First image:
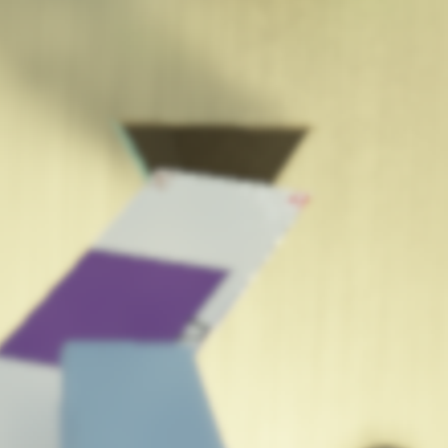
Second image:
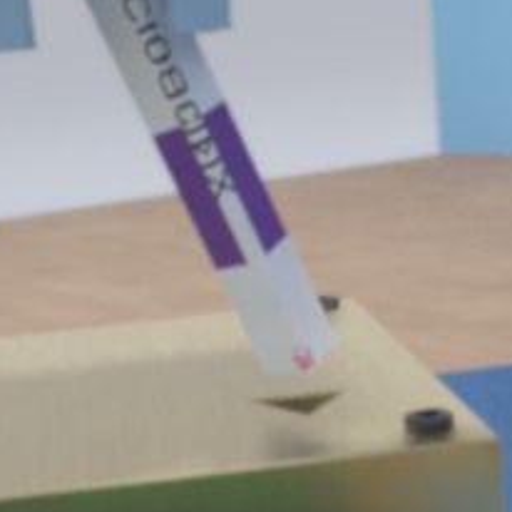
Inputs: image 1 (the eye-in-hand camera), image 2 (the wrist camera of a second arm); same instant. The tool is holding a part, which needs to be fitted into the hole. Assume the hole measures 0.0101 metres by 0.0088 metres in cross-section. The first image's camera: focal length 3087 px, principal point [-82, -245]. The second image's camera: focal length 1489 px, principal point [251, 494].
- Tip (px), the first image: [233, 225]
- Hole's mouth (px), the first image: [213, 181]
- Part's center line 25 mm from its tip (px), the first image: [87, 405]
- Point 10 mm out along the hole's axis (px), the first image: [231, 247]
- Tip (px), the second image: [304, 362]
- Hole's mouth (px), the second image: [300, 401]
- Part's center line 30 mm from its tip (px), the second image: [175, 90]
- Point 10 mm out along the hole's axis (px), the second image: [292, 306]
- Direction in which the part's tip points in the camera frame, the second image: [0.43, 0.85, 0.30]
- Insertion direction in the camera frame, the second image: [0.09, 0.95, 0.29]
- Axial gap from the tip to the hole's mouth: 4.3 mm
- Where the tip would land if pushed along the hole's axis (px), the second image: [308, 402]
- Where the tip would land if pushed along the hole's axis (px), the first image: [225, 198]
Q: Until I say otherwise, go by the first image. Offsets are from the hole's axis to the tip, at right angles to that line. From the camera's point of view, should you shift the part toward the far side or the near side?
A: The near side
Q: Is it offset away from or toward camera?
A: Away
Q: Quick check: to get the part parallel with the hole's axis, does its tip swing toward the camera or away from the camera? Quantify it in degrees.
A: Toward, 6°
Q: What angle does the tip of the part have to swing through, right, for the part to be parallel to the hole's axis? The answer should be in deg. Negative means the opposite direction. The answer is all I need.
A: -19
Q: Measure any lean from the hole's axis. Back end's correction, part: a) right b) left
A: a
